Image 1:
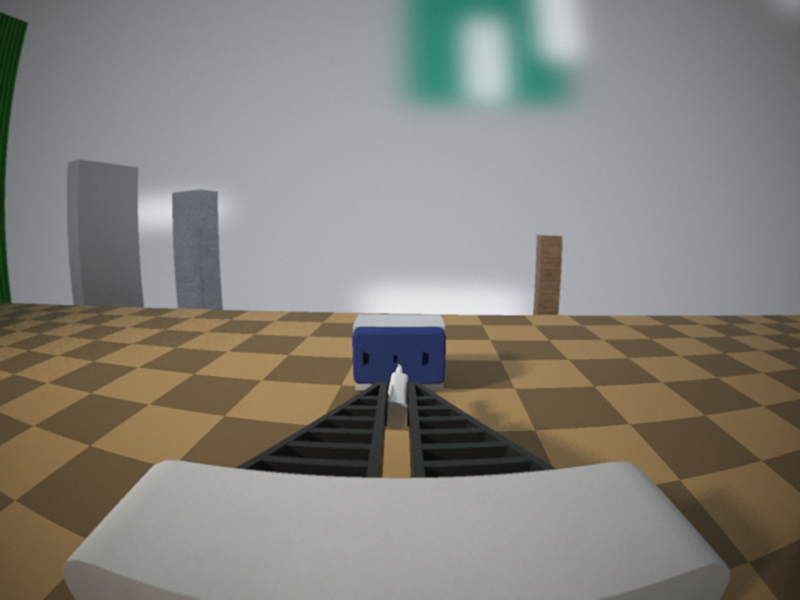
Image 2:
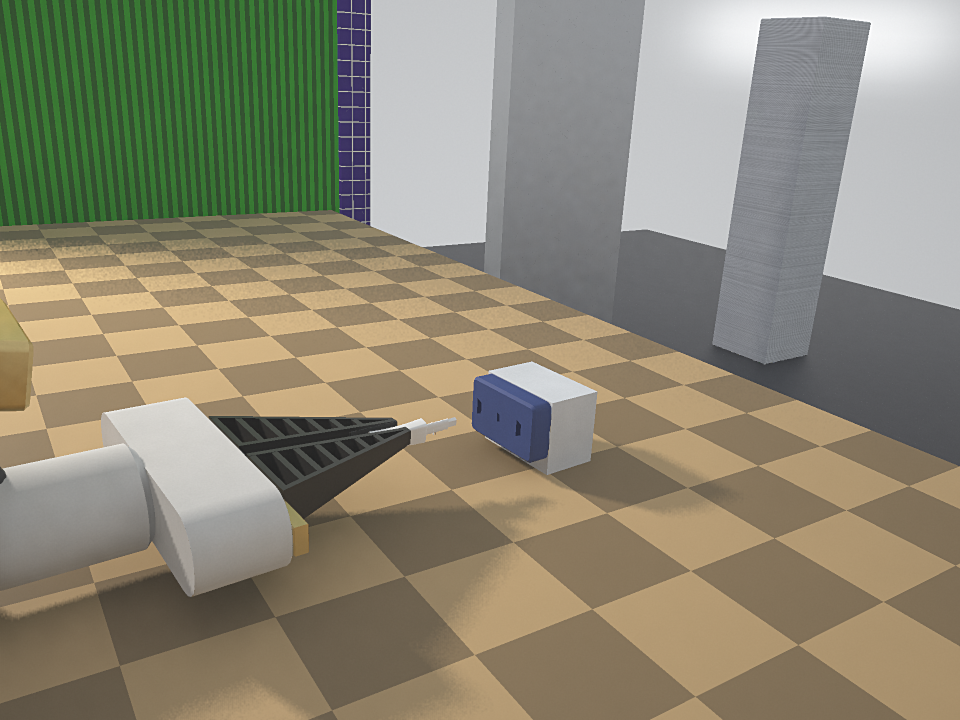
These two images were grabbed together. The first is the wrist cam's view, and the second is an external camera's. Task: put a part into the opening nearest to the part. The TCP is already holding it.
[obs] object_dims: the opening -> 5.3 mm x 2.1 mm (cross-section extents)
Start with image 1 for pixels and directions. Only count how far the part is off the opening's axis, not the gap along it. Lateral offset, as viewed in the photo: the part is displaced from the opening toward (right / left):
Right

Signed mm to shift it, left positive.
2 mm

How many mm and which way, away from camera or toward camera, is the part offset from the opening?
5 mm toward the camera.

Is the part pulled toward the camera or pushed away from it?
pulled

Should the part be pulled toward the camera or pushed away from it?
pushed

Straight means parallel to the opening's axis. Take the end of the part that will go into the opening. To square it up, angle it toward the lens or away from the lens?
Away from the lens
